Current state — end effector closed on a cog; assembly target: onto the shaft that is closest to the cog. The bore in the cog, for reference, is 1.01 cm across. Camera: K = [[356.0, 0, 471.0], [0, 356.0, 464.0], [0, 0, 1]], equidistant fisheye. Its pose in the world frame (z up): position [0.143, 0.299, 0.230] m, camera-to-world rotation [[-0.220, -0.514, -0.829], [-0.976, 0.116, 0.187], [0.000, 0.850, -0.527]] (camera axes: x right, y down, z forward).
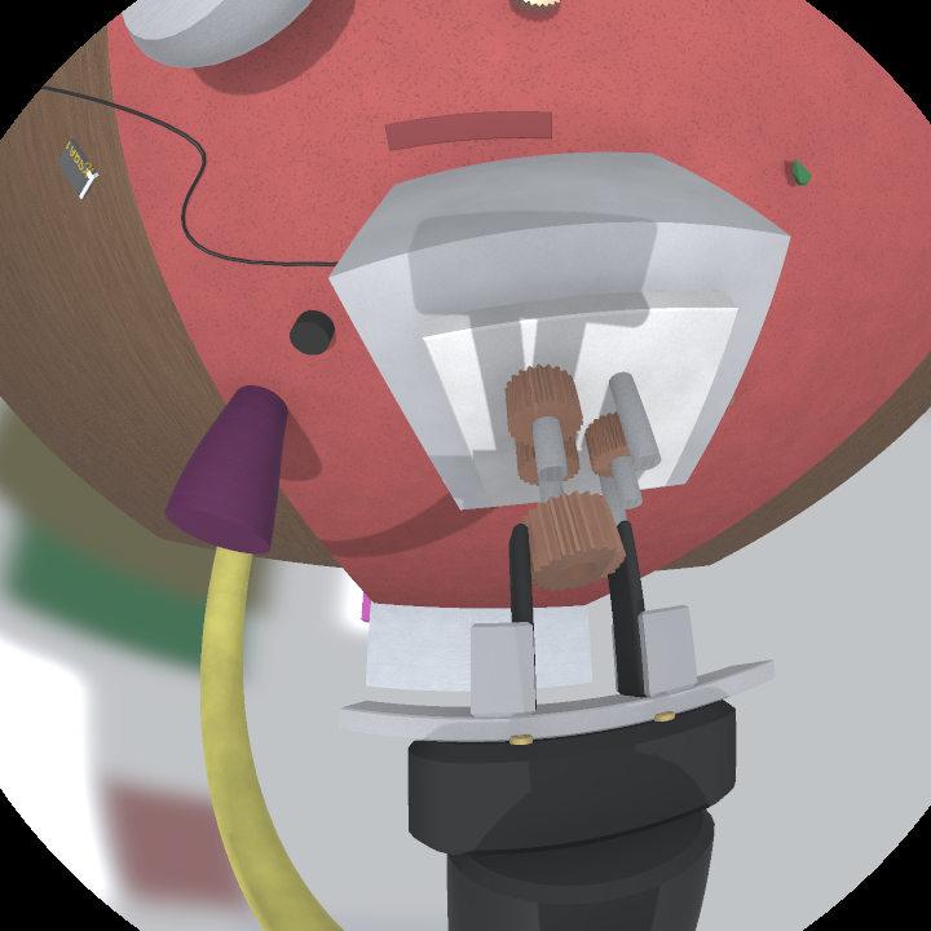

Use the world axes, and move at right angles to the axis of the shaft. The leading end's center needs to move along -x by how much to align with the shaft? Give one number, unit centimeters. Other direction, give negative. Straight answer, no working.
0.15
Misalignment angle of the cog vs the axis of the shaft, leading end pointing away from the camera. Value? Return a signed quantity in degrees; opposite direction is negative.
8
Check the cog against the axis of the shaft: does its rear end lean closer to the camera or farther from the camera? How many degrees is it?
8 degrees closer
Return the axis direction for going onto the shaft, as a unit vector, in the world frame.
[0.00, 0.00, -1.00]
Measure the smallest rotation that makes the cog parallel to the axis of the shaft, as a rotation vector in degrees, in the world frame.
[-7, -8, 0]
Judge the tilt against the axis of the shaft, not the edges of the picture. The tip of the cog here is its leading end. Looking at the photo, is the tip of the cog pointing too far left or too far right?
It's pointing too far left.
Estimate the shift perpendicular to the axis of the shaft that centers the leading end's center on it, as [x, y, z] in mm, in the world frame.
[-1.5, 2.0, 0.0]
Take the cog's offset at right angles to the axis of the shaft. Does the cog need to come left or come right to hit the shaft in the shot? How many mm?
Left, 2.0 mm
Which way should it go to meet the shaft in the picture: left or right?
Left
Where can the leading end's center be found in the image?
(565, 518)
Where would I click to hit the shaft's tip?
(552, 474)
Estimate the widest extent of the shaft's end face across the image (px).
30
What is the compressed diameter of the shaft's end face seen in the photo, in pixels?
15
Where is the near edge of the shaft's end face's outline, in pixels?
(551, 466)
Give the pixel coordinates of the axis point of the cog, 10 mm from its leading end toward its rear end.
(573, 549)
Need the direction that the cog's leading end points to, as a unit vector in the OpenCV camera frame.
[-0.08, -0.75, 0.66]
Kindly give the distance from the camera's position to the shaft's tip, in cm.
11.1 cm
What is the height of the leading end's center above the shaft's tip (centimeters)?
1.57
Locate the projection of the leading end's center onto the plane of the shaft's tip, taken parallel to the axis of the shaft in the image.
(559, 471)
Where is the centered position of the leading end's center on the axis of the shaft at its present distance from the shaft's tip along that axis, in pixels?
(558, 521)
